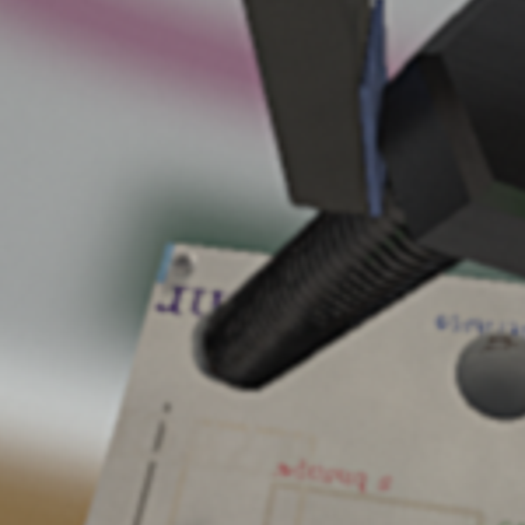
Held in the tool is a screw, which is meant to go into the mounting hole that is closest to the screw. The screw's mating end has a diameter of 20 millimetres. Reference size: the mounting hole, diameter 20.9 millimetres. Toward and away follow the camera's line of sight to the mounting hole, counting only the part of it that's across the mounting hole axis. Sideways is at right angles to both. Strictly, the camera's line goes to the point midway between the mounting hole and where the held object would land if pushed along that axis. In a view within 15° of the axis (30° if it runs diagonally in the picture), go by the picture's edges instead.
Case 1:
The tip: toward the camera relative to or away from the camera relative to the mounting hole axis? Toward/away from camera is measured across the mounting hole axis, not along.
Toward

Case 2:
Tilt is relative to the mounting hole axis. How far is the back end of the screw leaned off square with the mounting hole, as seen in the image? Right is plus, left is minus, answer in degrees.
22°

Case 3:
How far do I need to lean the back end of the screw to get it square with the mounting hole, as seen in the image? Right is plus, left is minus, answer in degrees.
-22°

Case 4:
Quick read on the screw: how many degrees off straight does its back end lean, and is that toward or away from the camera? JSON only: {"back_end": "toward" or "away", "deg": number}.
{"back_end": "toward", "deg": 17}

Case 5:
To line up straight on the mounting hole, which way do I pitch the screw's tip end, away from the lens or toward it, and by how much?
Toward the lens, 17°
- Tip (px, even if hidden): [243, 346]
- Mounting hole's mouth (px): [235, 341]
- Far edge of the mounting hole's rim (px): [222, 302]
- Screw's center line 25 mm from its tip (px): [285, 313]
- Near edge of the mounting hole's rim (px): [249, 381]
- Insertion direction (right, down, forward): [0.05, 0.56, 0.83]
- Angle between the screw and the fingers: 27°
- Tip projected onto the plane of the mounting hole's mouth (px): [253, 373]
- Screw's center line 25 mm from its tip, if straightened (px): [225, 293]
